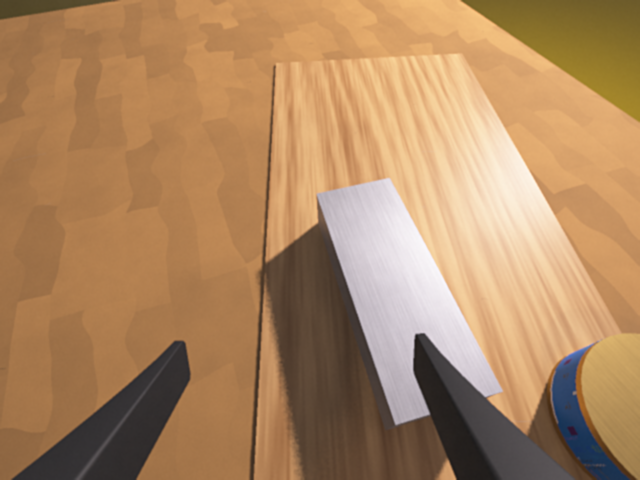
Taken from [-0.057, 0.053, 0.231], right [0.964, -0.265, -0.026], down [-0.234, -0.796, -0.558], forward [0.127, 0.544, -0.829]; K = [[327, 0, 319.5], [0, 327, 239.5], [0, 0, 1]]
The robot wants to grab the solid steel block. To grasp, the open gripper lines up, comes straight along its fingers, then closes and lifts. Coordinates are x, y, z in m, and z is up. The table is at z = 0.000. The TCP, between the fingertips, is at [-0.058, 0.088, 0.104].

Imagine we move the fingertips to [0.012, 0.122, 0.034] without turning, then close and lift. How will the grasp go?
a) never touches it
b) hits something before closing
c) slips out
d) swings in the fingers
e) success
c

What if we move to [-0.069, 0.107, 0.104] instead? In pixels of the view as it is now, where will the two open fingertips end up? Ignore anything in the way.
[161, 319] and [370, 313]

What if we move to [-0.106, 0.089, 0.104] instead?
[55, 392] and [290, 385]
